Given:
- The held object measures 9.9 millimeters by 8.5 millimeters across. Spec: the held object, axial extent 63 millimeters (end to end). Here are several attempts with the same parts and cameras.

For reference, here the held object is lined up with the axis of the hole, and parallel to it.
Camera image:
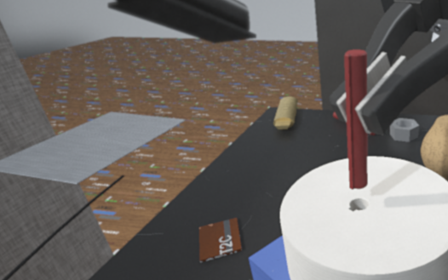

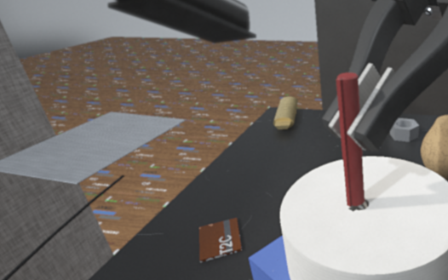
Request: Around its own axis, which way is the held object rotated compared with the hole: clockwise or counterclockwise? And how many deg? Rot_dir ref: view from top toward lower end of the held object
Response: 0°
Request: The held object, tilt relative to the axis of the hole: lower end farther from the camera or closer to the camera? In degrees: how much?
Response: 1° closer
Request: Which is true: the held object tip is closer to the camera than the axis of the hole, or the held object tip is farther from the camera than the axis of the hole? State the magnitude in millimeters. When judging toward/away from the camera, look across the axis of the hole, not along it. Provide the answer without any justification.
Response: 1 mm closer

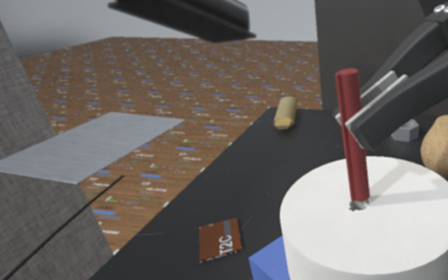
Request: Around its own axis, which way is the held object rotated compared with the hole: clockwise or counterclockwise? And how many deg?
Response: 18° clockwise
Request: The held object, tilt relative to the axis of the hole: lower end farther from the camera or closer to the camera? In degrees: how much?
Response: 4° closer
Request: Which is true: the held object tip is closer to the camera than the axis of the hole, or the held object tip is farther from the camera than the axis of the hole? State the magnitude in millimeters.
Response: 2 mm farther

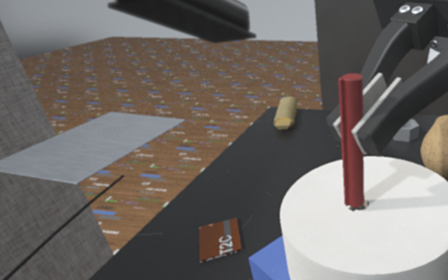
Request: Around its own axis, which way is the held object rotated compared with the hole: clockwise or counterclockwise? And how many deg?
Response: 21° clockwise
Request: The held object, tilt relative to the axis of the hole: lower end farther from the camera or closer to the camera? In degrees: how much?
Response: 0°
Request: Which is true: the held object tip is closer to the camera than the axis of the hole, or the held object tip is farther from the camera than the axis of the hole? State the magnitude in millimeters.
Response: 2 mm closer

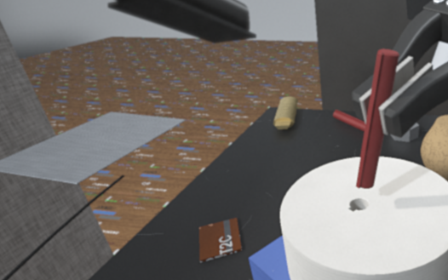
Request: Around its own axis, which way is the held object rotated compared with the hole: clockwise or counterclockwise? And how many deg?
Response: 2° clockwise
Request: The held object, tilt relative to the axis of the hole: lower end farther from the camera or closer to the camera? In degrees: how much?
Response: 0°
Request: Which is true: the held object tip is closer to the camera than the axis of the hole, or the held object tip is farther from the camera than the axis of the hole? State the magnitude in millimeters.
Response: 1 mm closer

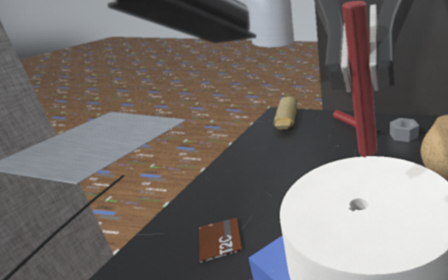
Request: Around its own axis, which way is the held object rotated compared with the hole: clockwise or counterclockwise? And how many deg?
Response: 19° counterclockwise
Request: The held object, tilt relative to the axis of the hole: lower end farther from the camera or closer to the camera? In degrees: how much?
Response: 4° farther
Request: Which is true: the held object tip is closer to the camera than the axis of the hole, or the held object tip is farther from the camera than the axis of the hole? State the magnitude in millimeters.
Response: 1 mm closer

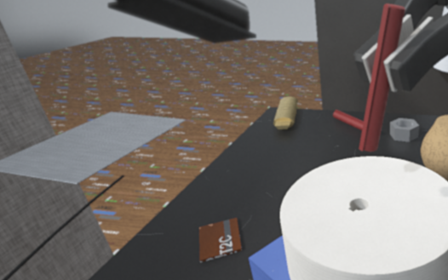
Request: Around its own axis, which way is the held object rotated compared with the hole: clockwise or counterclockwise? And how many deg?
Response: 0°
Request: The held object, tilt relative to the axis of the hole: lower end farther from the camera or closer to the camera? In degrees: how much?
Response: 2° closer
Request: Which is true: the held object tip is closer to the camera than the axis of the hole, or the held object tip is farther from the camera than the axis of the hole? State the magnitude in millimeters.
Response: 6 mm farther

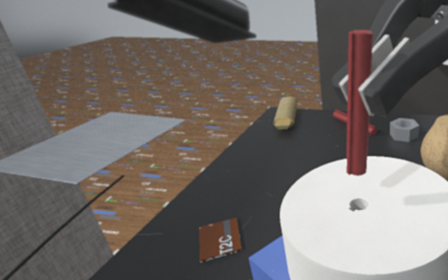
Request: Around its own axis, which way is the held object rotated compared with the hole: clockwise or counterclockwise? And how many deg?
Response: 14° clockwise
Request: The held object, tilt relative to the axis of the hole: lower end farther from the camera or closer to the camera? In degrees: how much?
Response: 3° closer
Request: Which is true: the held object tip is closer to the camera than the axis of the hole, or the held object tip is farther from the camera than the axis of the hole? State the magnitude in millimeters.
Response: 0 mm
